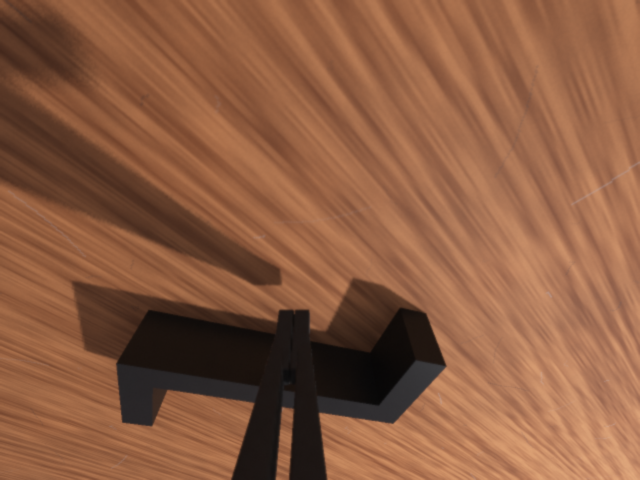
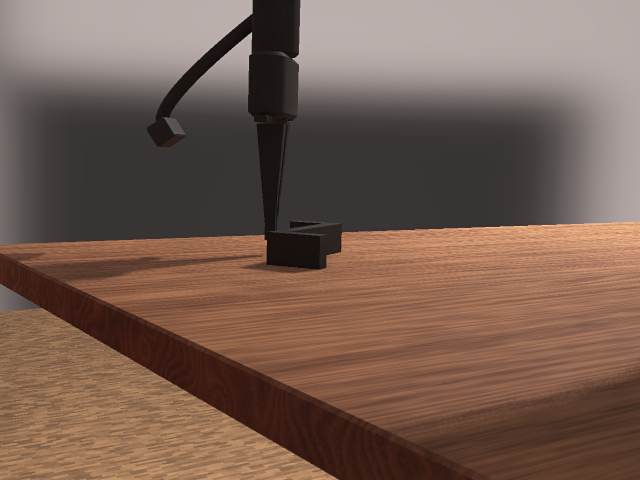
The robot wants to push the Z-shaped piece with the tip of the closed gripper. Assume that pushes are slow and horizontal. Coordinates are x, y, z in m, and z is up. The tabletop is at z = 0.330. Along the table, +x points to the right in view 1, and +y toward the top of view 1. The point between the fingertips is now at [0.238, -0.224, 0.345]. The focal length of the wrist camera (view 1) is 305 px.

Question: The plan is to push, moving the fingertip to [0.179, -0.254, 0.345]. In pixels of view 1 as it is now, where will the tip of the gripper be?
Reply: [181, 358]

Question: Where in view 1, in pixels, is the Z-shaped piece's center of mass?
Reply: [273, 368]

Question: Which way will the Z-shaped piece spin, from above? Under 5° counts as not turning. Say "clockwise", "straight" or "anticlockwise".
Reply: anticlockwise

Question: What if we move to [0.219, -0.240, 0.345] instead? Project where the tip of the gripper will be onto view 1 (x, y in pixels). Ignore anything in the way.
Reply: [256, 340]

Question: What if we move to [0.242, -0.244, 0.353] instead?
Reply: [304, 358]

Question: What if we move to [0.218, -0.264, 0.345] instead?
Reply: [259, 369]

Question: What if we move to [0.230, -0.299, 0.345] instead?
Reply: [286, 403]

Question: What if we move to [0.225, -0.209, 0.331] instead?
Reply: [267, 272]

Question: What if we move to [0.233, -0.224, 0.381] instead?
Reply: [274, 394]
